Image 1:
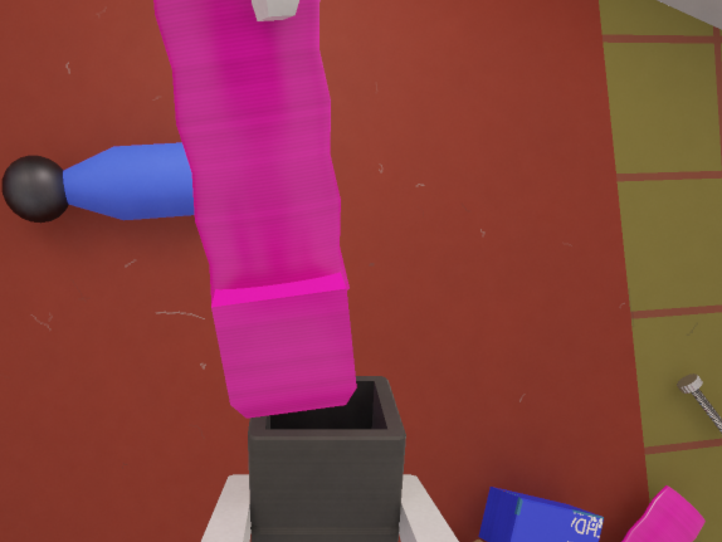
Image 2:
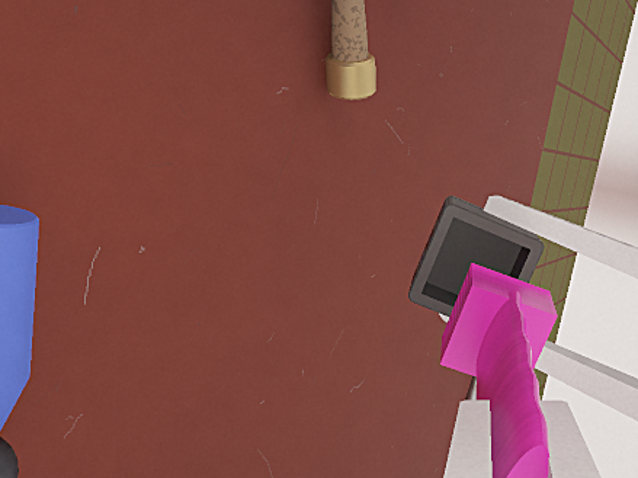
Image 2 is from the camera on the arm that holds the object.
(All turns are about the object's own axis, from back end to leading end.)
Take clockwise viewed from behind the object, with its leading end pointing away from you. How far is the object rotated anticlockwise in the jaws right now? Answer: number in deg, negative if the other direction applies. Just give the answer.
-21.4

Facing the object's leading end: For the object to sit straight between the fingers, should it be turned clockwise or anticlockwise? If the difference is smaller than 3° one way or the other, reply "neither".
clockwise

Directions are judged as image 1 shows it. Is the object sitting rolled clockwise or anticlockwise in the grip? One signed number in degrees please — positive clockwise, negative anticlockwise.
21.4
